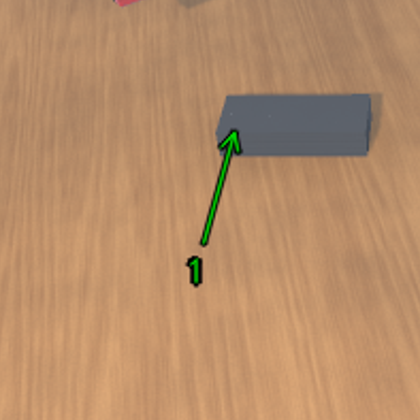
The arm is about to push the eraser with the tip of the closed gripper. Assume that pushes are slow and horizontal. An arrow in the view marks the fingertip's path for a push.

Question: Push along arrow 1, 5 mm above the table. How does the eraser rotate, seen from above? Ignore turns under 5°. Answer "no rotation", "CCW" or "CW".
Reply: CW

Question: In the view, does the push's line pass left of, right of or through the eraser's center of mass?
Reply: Left of it

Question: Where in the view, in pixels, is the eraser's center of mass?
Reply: (296, 125)

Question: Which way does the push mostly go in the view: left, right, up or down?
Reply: up

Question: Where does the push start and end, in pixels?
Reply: From (203, 243) to (234, 132)
